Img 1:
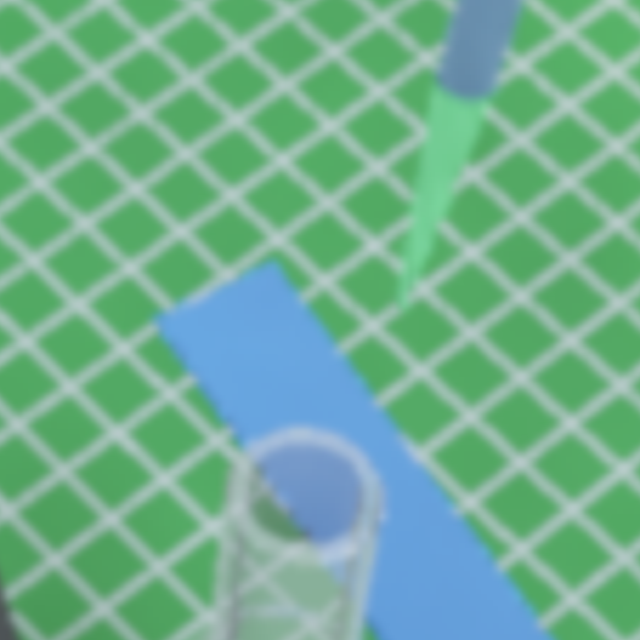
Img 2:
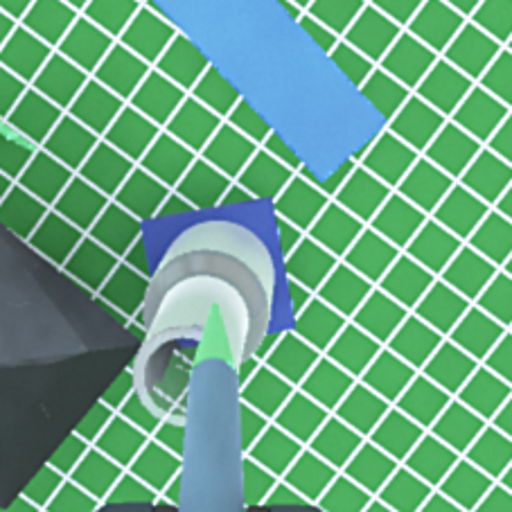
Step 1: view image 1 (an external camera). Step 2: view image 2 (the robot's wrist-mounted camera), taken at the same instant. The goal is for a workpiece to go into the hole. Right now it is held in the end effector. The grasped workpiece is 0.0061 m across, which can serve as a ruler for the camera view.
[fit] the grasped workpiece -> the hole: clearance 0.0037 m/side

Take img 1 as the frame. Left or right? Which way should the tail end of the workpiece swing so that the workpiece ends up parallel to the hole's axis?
Left
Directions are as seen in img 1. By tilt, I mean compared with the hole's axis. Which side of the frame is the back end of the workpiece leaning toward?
Right
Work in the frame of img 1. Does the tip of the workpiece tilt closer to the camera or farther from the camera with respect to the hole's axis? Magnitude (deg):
0°
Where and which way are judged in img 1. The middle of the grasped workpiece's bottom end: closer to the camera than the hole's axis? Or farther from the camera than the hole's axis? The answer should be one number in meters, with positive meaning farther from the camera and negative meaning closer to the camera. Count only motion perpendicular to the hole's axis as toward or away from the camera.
0.0156
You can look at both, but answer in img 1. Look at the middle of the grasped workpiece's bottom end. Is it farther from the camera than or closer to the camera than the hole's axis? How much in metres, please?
Farther, 0.0156 m
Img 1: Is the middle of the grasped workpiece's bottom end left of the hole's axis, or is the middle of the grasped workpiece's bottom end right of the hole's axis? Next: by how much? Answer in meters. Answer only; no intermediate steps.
Right, 0.0071 m
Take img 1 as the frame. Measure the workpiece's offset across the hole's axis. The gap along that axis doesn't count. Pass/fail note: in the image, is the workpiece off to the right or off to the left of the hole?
Off to the right
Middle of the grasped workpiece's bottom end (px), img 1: [400, 304]
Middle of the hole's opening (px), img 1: [305, 493]
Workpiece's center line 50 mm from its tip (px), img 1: [484, 18]
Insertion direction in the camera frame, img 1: [0.00, 0.57, 0.82]
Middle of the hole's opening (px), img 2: [184, 377]
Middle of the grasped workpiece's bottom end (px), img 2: [215, 306]
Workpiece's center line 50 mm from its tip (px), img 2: [213, 404]
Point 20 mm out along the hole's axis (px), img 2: [172, 413]
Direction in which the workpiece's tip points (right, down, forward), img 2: [-0.02, -0.14, 0.99]
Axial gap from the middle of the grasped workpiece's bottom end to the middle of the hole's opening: 0.0164 m
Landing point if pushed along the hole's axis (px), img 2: [222, 284]
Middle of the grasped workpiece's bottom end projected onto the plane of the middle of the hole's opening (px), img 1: [386, 387]
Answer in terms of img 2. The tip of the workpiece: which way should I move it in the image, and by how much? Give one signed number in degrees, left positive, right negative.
-4°
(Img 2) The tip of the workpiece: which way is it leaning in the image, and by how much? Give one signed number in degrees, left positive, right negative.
4°
